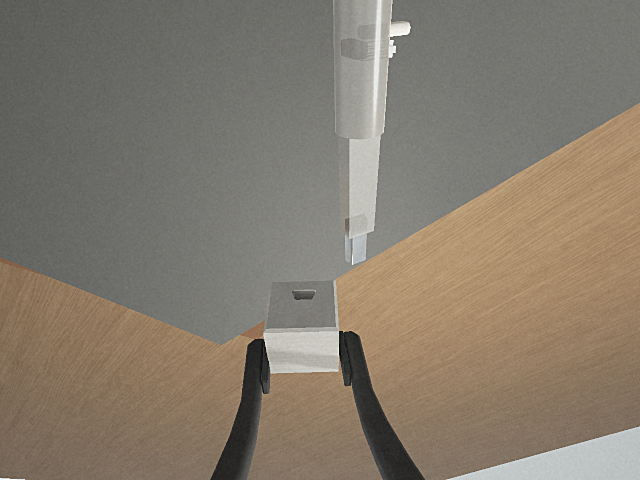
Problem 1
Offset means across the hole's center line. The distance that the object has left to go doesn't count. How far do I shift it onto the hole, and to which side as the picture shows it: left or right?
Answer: 13 mm to the left
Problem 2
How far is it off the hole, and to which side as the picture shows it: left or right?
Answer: 13 mm to the right
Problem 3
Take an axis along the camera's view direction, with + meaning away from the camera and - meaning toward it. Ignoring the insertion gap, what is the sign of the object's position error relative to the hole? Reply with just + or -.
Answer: +
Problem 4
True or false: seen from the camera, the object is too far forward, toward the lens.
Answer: False
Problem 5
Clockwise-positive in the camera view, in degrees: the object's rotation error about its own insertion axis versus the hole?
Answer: -26°
